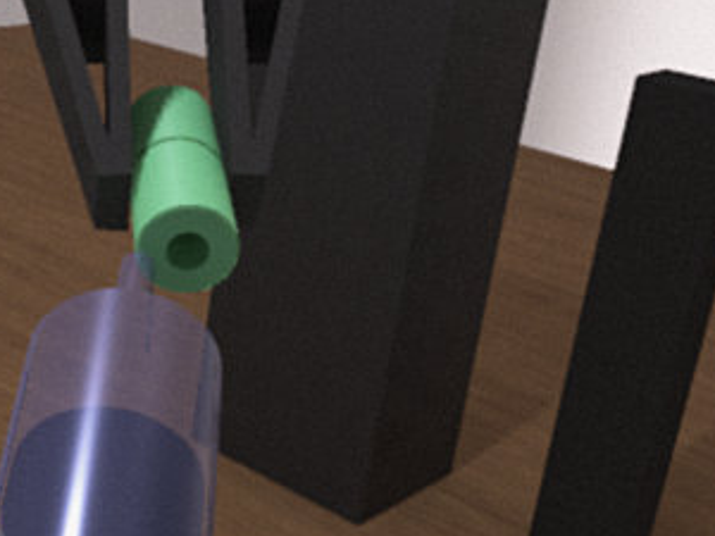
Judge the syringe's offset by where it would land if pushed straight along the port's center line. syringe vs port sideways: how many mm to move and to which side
5.8 mm, right
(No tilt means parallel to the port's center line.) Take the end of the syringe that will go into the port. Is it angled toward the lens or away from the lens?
Toward the lens
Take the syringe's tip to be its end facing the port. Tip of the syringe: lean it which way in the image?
Left
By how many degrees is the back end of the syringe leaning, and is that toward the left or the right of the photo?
8°, toward the left.
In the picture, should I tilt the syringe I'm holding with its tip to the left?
Yes
